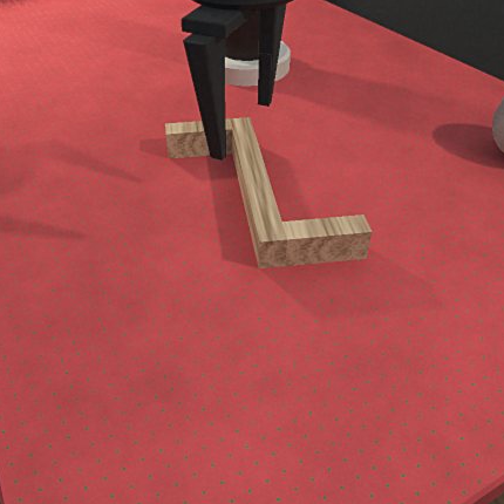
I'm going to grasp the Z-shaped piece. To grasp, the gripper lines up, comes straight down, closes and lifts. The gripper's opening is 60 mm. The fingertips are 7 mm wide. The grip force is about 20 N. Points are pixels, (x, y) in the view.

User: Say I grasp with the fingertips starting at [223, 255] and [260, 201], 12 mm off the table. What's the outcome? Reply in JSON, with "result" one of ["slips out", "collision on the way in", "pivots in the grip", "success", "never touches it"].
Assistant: {"result": "collision on the way in"}
